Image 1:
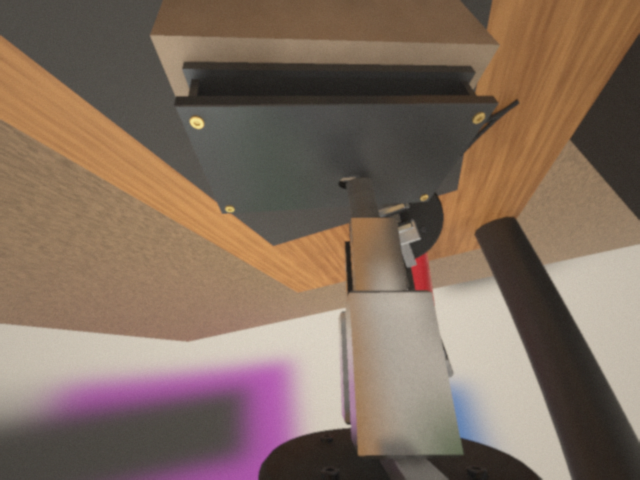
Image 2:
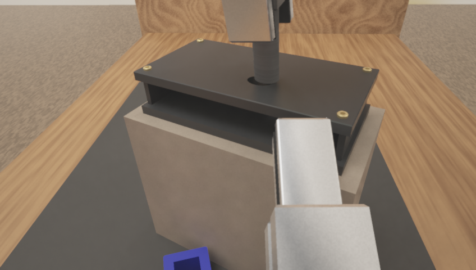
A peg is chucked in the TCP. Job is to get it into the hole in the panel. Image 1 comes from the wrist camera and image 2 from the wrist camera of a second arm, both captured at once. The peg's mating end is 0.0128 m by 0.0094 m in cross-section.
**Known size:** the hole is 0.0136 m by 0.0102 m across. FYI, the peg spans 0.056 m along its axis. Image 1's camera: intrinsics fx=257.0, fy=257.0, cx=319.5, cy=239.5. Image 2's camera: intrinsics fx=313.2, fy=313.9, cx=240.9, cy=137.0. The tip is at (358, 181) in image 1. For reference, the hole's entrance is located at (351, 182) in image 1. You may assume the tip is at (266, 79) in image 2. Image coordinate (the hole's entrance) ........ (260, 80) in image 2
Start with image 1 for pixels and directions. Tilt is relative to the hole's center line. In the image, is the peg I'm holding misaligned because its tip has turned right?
Yes
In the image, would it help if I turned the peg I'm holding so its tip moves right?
No
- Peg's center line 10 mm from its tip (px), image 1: (362, 199)
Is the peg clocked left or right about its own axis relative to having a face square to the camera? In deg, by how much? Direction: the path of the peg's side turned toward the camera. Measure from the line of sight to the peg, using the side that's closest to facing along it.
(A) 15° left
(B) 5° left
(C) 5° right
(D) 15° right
D
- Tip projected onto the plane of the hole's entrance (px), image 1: (358, 180)
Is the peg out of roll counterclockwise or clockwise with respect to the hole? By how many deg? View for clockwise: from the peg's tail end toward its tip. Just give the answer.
Counterclockwise, 5°
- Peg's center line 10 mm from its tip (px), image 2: (266, 62)
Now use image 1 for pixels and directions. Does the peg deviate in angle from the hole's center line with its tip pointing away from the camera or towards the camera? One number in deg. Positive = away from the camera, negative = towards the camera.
-8
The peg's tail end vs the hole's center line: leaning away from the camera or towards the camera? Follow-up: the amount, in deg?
Away, 8°
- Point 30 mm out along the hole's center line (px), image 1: (364, 234)
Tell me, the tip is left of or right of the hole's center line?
Right
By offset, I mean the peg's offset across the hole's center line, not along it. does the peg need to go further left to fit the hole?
yes
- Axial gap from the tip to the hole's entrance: 0.7 mm
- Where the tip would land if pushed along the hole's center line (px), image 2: (266, 81)
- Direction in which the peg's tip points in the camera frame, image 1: [-0.12, -0.93, 0.34]
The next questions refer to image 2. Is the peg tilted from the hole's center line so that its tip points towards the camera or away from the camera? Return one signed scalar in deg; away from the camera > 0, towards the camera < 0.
8
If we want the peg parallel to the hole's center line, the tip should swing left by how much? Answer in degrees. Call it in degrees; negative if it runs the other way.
3
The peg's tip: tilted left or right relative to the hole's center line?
Right
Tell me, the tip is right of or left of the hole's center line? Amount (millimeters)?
Right, 3.4 mm
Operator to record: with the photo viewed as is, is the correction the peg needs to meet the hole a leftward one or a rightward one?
Leftward
